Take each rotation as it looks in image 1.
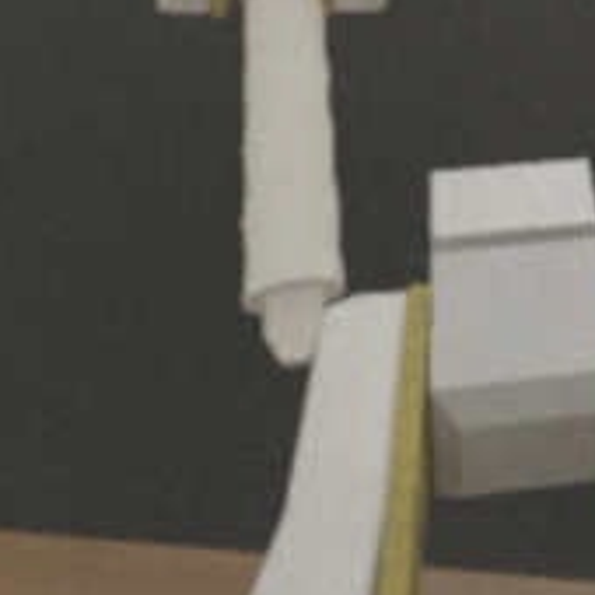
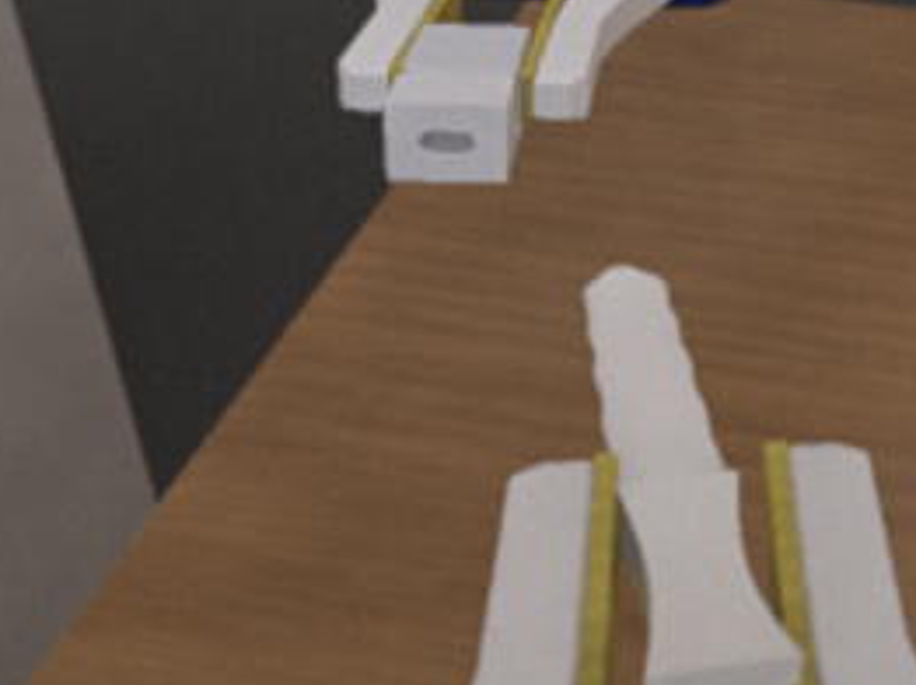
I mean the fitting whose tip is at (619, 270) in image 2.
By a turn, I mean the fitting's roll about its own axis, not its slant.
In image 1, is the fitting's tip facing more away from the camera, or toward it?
Toward
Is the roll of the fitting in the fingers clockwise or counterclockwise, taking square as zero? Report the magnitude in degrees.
Counterclockwise, 2°
